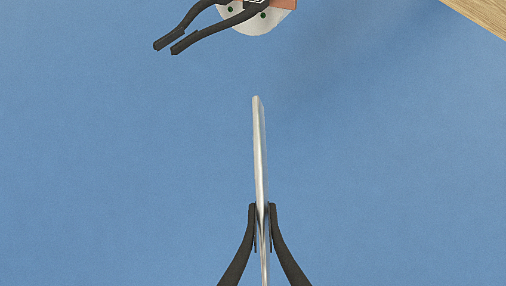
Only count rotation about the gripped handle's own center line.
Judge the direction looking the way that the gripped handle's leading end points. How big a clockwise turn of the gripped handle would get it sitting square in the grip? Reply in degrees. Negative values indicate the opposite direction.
+18
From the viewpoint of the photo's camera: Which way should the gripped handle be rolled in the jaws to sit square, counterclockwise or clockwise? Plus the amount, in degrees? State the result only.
18° clockwise
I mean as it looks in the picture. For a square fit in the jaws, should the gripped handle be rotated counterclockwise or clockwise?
clockwise
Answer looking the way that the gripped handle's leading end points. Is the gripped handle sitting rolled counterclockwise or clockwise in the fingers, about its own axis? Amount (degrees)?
18° counterclockwise
